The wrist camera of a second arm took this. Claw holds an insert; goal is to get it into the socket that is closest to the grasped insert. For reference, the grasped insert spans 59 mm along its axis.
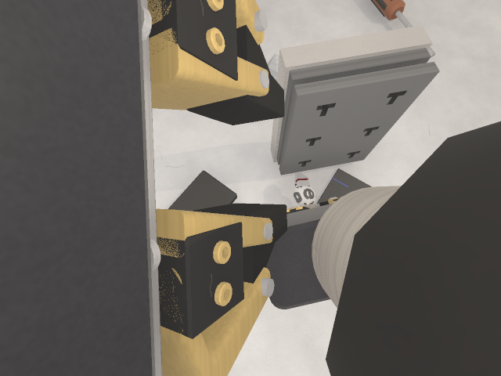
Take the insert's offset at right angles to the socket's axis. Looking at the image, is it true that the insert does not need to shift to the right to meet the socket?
No
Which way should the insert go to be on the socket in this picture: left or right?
right
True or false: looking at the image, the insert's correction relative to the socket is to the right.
True
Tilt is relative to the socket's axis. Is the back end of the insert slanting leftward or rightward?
It slants rightward.
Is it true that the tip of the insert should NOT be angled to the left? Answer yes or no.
yes
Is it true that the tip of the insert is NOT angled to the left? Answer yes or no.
no
